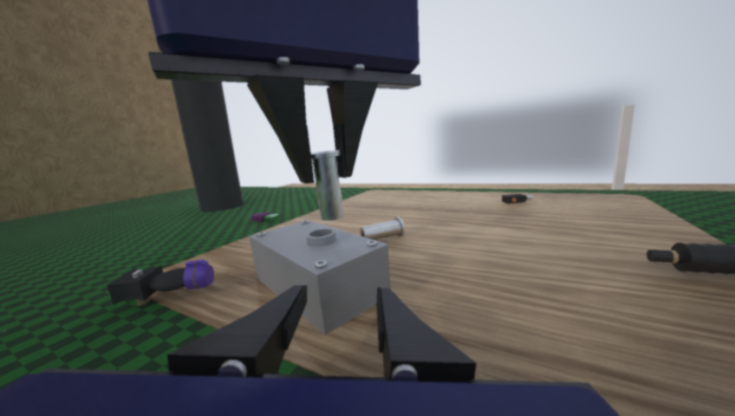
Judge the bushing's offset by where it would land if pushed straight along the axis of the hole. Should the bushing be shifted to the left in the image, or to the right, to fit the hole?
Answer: It should be shifted to the left.
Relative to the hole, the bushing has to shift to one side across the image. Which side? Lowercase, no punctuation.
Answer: left
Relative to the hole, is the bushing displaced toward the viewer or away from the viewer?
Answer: Toward the viewer
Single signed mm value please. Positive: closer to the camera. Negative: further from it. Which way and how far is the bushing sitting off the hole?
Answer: 3.1
